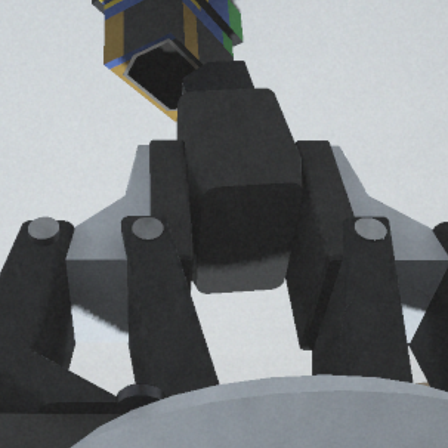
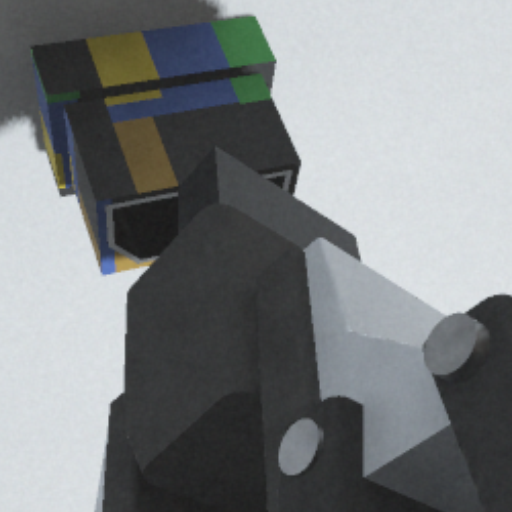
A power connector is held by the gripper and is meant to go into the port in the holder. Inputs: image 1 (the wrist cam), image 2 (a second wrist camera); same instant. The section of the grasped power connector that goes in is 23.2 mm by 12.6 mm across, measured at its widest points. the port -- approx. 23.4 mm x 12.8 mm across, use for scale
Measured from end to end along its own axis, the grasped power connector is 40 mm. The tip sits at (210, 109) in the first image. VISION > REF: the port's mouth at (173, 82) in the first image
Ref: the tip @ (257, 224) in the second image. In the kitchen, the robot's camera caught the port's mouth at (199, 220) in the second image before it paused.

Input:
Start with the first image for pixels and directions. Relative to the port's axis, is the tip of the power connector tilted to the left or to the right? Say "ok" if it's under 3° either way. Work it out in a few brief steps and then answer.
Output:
Tip at (210, 109)
30 mm back along its center line: (235, 201)
If it were straight, that would be at (219, 237)
The difference has a component of 15.8 px to the right
At about 5.34 px/mm, that's 15.8 / 5.34 = 3.0 mm
Its rear end leans asin(3.0 / 30) = 6° that way, so its tip points to the left
So: Left
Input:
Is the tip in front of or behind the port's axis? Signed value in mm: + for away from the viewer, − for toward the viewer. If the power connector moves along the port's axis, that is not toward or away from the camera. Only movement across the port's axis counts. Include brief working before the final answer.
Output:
The first image: tip at (210, 109), port at (173, 82)
The second image: tip at (257, 224), port at (199, 220)
Let g be the gap along the axis, d the offset away from the first image's camera, and s the offset to the right in the first image
s ≈ 7.6 mm
In the first image it looks 6.1 mm out along the axis: 0.81 g + 0.59 d - 0.02 s = 6.1
In the second image it looks 6.9 mm across the axis (right is positive): 0.71 d + 0.71 s = 6.9
Solving: g = 6.2 mm, d = 2.1 mm
So: 2.1
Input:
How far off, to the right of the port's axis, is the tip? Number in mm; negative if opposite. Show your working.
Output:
Tip at (210, 109), port at (173, 82)
Gap along the axis ≈ 6.2 mm
Pushed straight in, it lands at (208, 85)
Its miss has a component of 35.1 px to the right
Scale that way ≈ 4.59 px/mm
Offset = 35.1 / 4.59 = 7.6 mm
So: 7.6
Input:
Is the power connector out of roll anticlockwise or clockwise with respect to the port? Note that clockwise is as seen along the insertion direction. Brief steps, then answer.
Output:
Across its tip, its midline runs from (181, 110) to (239, 107)
Matched to the port, that would run from (186, 124) to (235, 93)
So it's rolled about 36° clockwise
So: Clockwise
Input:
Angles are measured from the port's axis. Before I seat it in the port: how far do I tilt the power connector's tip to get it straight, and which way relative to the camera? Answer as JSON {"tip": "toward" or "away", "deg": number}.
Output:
{"tip": "toward", "deg": 22}
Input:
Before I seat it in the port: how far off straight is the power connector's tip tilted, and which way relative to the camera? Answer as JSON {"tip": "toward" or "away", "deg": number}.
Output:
{"tip": "away", "deg": 22}
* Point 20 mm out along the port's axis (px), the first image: (176, 162)
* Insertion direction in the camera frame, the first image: [-0.02, -0.91, 0.42]
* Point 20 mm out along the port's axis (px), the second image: (247, 344)
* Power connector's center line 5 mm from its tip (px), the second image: (260, 248)
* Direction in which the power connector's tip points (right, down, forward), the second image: [-0.13, -0.73, 0.67]
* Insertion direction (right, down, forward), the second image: [-0.36, -0.85, 0.38]
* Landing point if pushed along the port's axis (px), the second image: (242, 186)
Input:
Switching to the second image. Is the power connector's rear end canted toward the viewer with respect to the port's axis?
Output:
Yes
